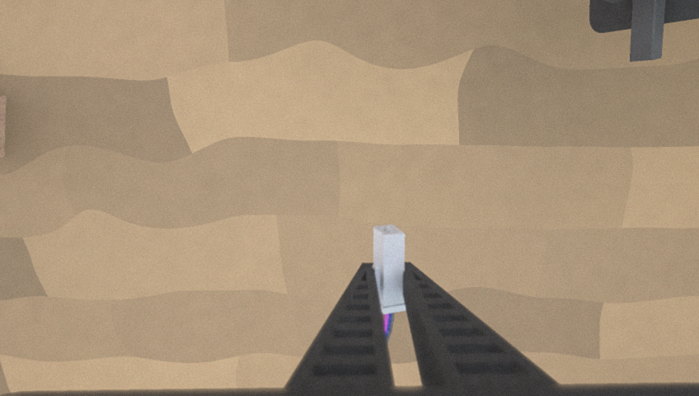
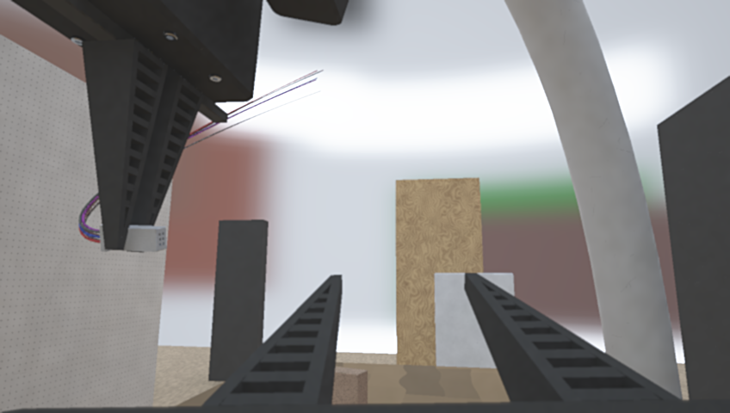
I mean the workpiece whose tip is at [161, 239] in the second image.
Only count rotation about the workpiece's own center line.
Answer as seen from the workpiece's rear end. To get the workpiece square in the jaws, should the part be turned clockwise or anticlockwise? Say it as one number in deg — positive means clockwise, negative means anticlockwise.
-16
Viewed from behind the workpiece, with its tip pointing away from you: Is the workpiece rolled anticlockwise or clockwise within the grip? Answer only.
clockwise
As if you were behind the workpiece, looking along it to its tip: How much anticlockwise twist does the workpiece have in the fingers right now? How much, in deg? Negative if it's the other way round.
-16
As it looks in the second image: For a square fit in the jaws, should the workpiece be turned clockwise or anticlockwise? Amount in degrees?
clockwise, 16°
